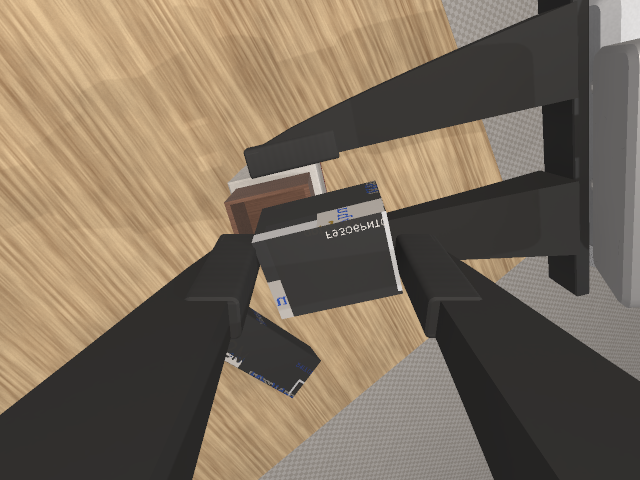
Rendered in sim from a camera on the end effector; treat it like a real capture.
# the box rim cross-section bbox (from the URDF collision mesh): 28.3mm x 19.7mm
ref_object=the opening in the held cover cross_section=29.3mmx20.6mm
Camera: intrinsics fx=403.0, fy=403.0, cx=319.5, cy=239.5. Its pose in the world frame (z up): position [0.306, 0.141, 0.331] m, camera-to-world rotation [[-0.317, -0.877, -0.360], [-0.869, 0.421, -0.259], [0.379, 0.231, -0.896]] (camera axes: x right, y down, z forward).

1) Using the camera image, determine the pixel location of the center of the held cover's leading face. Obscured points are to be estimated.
(328, 231)

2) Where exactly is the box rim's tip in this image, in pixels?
(273, 221)

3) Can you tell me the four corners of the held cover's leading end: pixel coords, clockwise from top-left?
(262, 208), (375, 180), (390, 253), (287, 276)

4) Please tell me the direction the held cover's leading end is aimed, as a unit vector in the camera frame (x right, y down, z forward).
[0.00, -0.48, 0.88]

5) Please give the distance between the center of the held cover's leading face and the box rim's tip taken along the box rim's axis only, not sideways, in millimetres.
15.4 mm

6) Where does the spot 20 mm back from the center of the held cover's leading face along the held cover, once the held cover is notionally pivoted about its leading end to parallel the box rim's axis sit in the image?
(330, 257)

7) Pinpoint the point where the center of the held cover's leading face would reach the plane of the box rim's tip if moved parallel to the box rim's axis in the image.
(327, 216)

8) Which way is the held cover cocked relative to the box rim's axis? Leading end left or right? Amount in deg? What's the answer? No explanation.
left, 1°

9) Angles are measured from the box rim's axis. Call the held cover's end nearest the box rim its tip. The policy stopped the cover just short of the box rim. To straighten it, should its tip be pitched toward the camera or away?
Its tip should be pitched away from the camera.

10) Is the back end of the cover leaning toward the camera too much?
No

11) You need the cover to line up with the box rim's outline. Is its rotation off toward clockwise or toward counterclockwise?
It's off toward counterclockwise.

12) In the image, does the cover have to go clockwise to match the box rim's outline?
Yes.

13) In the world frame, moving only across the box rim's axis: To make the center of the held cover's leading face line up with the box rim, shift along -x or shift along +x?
+x

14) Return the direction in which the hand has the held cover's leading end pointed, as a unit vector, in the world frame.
[0.10, -0.43, -0.90]

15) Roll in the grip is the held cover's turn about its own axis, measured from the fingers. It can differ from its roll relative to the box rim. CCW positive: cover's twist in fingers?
+16°

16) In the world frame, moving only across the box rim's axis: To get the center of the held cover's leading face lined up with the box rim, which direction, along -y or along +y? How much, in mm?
+y, 16.2 mm

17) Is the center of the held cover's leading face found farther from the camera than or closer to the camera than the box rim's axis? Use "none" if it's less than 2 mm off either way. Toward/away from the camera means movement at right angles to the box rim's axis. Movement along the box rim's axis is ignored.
closer

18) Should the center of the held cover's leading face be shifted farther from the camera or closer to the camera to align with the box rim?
farther

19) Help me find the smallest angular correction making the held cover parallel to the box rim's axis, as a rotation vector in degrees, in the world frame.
[3, 7, -3]
